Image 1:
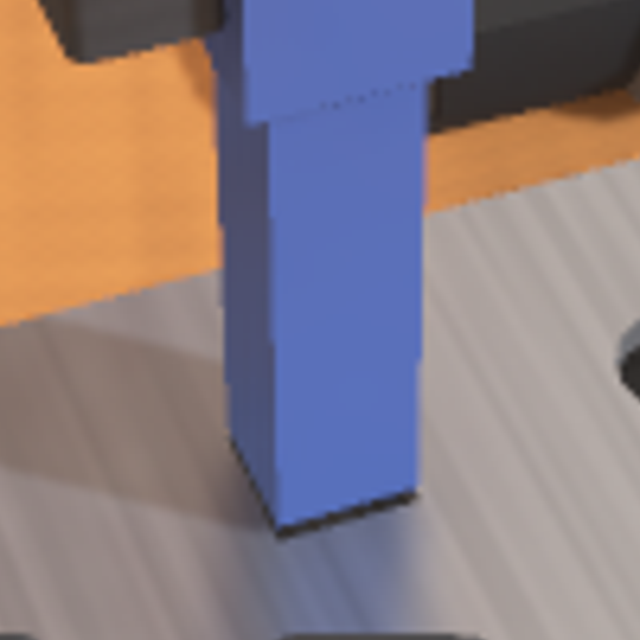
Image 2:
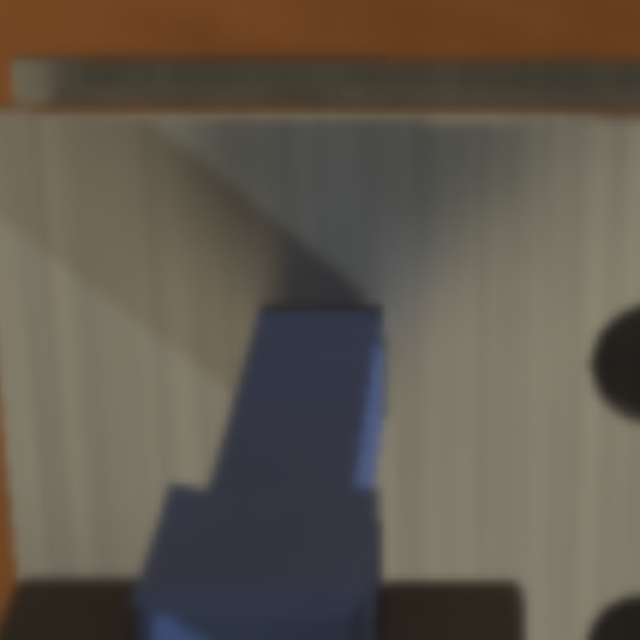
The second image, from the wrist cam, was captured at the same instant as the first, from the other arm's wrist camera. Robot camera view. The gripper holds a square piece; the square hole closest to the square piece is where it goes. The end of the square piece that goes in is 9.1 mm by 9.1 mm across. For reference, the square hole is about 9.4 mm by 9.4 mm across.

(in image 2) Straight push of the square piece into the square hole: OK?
Yes. It's lined up and straight, so push it straight in.
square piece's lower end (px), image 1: (322, 455)
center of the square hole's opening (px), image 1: (323, 467)
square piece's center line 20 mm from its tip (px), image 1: (319, 219)
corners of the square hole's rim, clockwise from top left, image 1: (225, 435), (366, 396), (422, 500), (277, 541)
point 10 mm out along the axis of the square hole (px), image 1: (322, 354)
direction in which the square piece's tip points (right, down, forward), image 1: [-0.03, 0.66, 0.75]
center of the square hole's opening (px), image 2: (322, 362)
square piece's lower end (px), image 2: (321, 366)
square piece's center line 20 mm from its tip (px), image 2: (298, 479)
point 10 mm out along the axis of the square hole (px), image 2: (312, 414)
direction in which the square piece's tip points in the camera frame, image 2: [0.01, -0.43, 0.90]
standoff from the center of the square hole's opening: 1 mm
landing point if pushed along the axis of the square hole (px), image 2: (322, 361)
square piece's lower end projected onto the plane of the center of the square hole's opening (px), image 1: (322, 467)
